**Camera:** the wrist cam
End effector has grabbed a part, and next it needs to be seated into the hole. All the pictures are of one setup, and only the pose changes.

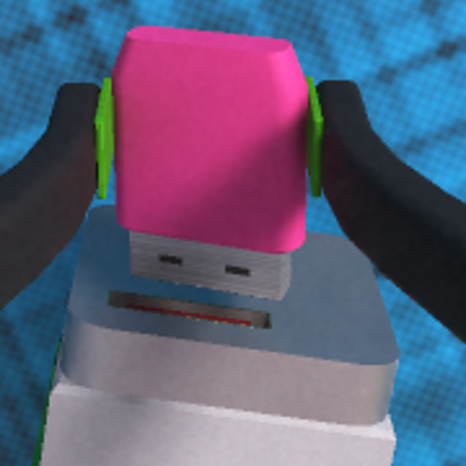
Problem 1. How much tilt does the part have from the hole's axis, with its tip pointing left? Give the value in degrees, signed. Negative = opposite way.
-9
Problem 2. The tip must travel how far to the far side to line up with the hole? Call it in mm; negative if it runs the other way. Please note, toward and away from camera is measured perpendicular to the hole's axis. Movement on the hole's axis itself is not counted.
-0.4
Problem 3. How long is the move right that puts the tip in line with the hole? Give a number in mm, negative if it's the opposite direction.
-2.3
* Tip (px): [209, 281]
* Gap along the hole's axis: 4.8 mm

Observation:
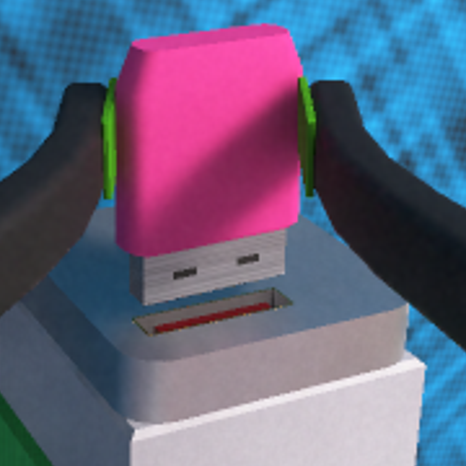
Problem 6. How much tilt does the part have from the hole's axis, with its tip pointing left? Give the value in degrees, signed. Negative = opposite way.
-2
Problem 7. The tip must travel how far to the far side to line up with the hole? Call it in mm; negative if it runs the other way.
-1.8
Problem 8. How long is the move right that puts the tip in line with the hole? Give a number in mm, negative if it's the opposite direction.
+1.1
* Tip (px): [208, 284]
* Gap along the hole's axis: 3.4 mm

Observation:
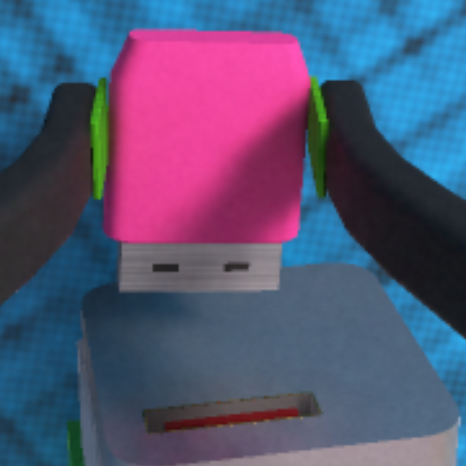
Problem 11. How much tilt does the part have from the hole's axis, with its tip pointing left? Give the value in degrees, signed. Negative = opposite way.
+4
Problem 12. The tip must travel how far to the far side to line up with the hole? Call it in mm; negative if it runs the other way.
-15.9
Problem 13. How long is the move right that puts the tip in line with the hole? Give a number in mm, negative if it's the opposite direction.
+4.8
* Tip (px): [197, 284]
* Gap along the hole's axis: 11.3 mm

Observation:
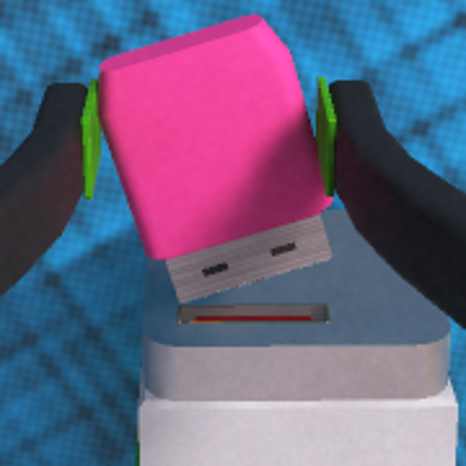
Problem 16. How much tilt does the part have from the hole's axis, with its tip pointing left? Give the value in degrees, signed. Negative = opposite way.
-16
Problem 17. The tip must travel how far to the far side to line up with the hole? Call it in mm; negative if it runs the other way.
+14.5
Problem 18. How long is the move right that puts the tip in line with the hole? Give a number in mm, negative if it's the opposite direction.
-0.3
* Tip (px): [255, 274]
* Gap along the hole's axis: 14.4 mm

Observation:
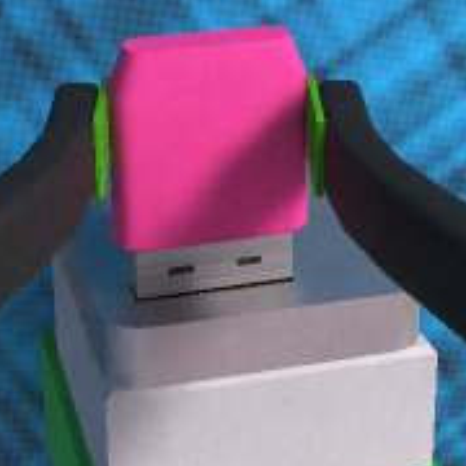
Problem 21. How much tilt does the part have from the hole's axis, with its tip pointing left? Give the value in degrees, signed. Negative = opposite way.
0
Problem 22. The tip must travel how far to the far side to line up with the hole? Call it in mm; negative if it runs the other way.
0.0
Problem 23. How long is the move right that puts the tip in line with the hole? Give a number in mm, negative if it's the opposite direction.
0.0
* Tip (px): [211, 281]
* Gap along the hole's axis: 0.3 mm

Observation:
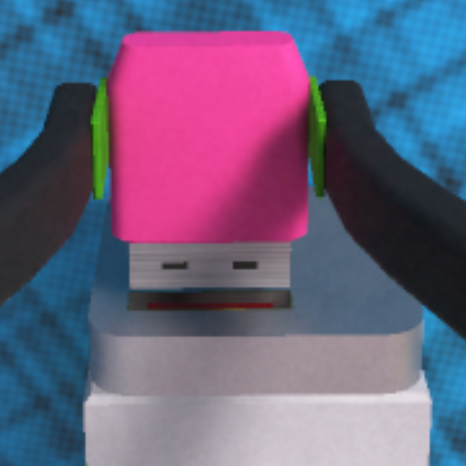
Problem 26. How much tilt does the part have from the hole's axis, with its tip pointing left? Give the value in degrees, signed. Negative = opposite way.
0
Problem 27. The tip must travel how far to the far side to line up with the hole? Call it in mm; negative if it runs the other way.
0.0
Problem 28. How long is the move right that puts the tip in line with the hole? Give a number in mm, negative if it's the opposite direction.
0.0
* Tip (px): [209, 281]
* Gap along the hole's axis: 3.2 mm
